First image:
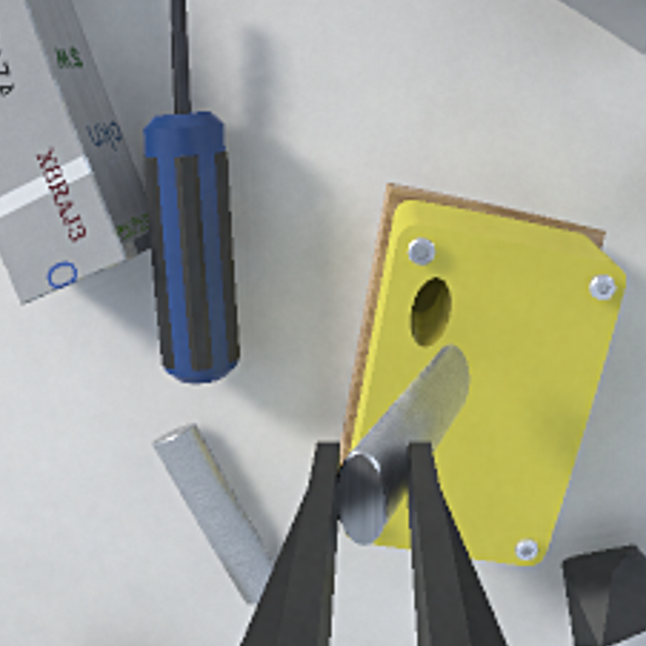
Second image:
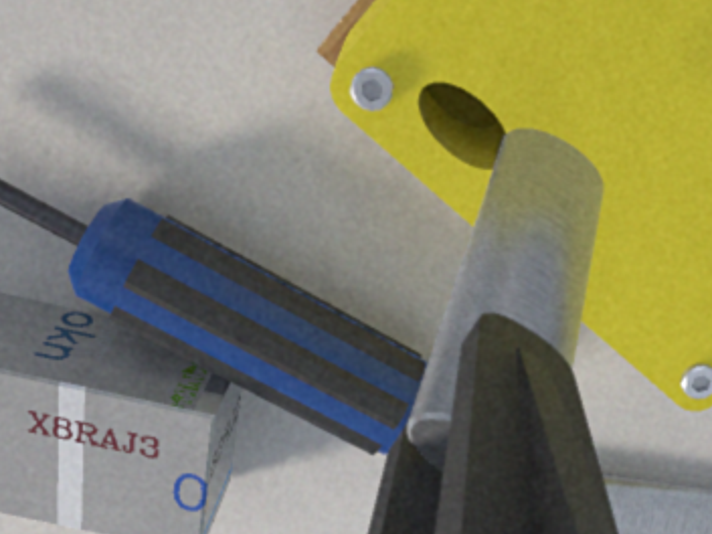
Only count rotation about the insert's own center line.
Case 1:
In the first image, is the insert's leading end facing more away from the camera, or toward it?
away
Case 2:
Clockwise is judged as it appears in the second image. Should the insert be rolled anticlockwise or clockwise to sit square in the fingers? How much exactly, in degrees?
0 degrees
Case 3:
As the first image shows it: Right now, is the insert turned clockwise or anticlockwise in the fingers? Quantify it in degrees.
0 degrees
